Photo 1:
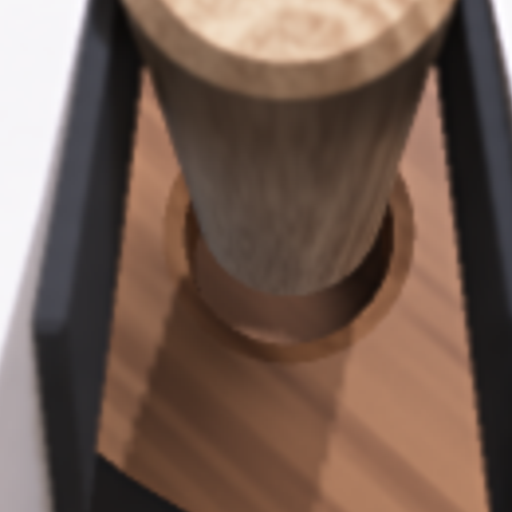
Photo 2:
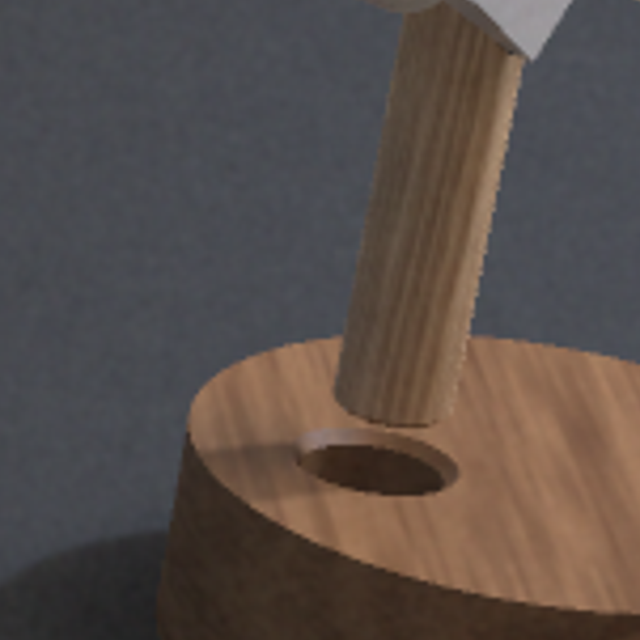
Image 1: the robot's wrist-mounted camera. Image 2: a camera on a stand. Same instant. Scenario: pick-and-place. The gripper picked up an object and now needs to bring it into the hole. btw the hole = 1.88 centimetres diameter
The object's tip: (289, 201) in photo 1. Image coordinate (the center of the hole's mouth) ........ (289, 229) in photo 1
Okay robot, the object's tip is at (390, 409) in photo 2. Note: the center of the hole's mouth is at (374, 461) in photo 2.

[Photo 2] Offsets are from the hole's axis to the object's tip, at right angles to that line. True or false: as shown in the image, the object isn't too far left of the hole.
True
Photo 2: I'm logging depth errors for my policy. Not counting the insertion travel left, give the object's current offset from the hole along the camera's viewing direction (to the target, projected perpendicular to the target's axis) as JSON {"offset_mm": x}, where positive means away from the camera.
{"offset_mm": 0.9}
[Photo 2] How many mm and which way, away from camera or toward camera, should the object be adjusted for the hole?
0.9 mm toward the camera.
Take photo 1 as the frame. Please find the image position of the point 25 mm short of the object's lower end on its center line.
(289, 139)
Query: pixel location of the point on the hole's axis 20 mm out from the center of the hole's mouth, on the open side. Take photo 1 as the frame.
(289, 188)
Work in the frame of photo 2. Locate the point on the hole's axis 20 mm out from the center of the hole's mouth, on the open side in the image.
(402, 319)
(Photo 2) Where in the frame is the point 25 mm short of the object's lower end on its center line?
(426, 228)
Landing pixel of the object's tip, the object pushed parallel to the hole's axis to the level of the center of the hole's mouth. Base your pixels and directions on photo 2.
(381, 459)
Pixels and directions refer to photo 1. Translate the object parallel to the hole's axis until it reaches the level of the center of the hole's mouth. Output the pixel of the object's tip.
(289, 215)
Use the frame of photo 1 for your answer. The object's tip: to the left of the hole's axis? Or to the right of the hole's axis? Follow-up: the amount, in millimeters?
0.1 mm right
